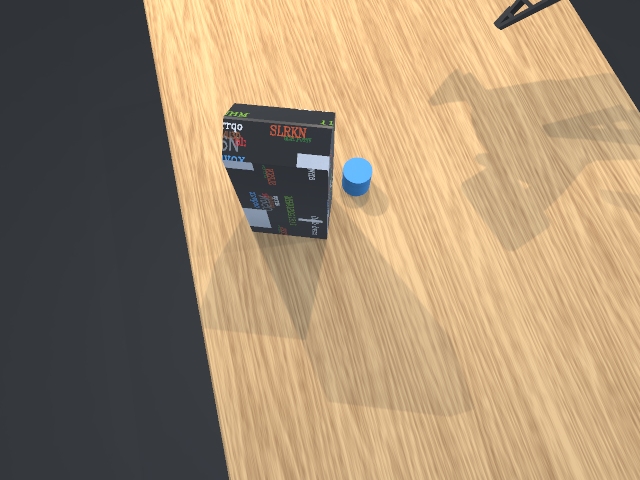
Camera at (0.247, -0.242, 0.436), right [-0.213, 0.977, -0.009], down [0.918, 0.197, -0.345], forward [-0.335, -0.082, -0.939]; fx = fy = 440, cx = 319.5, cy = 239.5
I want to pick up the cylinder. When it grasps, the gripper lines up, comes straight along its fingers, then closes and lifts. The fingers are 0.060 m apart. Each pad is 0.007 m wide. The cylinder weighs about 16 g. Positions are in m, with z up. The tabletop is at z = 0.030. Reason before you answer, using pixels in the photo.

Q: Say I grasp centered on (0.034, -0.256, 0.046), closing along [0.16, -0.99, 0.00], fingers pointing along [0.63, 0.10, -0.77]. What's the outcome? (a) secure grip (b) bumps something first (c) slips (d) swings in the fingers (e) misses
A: Open fingertips: (325, 174) and (385, 177)
Their height above the table: 0.016 m
Way in: clear.
The fingers overlap it by 0.018 m from their tips.
Width at the pads: 0.028 m
Once gripped, the pads press on it head-on.
Weight: about 16 g
Center of mass: (356, 177)
The pads can hold that.
Answer: a
